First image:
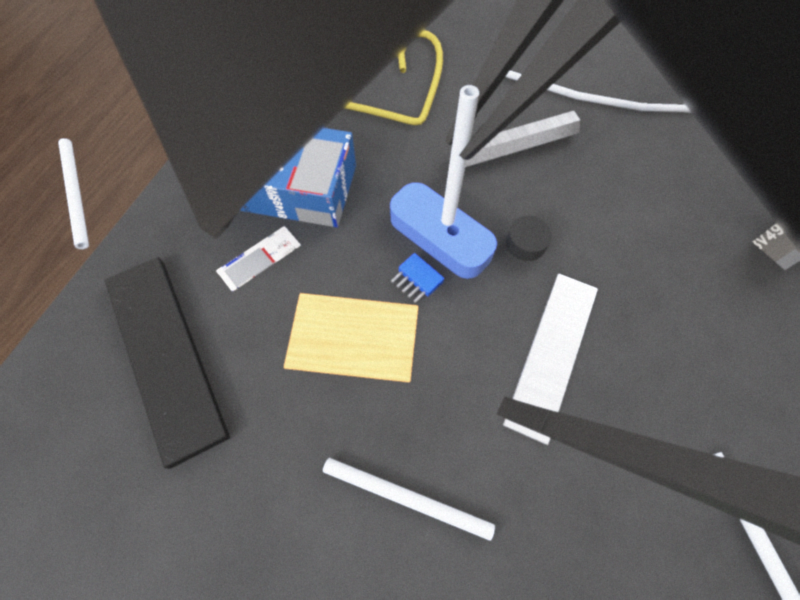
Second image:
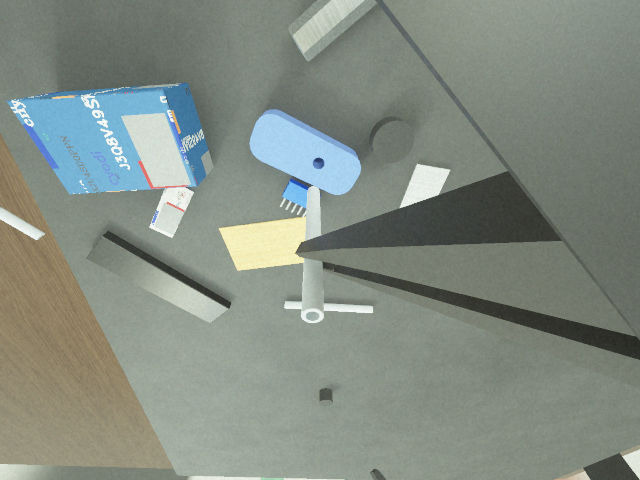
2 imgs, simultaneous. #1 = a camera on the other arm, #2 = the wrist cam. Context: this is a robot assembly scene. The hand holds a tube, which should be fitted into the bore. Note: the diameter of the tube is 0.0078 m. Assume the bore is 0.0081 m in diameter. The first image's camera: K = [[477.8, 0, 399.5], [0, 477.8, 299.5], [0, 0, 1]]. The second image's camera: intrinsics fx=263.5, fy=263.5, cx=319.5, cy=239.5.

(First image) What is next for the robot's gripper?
Shift the tube 4 mm to the right and 9 mm further from the camera. Then slide it straight in.
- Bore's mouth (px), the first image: (452, 230)
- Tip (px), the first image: (448, 219)
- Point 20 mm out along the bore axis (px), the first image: (456, 212)
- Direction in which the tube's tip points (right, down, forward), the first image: [0.00, 0.41, 0.91]
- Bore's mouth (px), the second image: (318, 163)
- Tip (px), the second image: (313, 191)
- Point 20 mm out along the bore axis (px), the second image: (319, 174)
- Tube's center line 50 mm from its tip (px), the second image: (313, 238)
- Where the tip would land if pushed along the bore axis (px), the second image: (313, 176)
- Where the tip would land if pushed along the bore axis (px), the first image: (444, 241)
